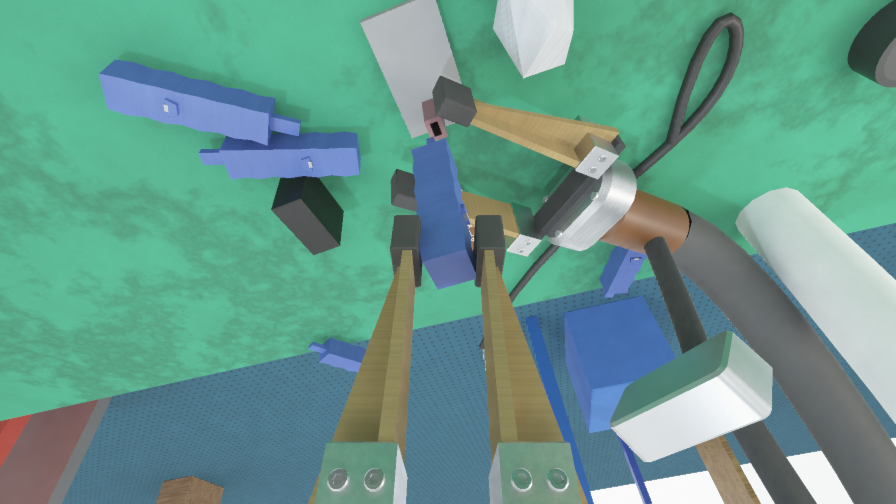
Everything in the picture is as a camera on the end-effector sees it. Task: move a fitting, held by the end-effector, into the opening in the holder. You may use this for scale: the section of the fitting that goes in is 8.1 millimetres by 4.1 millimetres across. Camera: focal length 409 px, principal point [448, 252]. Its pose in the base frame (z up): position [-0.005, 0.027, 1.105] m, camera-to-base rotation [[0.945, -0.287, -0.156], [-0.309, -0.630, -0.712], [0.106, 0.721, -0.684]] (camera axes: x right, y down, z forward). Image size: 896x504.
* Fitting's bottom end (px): [432, 143]
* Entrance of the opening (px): [436, 129]
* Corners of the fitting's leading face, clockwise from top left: [426, 138], [433, 136], [438, 148], [431, 150]
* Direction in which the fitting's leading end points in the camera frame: [-0.11, -0.72, 0.68]
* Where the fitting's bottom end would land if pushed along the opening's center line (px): [430, 133]
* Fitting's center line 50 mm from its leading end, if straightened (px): [441, 205]
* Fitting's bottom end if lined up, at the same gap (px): [437, 139]
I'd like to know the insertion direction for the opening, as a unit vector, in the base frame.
[0.00, 0.00, -1.00]
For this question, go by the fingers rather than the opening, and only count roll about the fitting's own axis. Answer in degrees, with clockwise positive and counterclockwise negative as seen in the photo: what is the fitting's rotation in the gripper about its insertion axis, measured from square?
-17°
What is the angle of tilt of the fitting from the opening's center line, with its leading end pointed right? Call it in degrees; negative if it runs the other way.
0
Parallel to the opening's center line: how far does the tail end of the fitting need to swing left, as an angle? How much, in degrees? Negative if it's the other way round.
0
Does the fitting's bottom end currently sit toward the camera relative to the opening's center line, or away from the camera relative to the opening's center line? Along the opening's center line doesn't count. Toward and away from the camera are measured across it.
Away
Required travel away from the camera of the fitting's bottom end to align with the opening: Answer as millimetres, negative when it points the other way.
-1.8
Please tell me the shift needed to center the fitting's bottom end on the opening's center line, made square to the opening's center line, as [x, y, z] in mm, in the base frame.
[3.4, 1.1, 0.0]
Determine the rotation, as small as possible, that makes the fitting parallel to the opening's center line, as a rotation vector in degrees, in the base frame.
[0, 0, 0]
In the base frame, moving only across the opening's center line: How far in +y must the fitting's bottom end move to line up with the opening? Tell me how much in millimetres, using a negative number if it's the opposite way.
1.1
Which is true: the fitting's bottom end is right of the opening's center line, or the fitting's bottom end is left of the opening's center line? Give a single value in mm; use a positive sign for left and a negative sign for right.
3.1
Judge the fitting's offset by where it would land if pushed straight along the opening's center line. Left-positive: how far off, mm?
3.1 mm
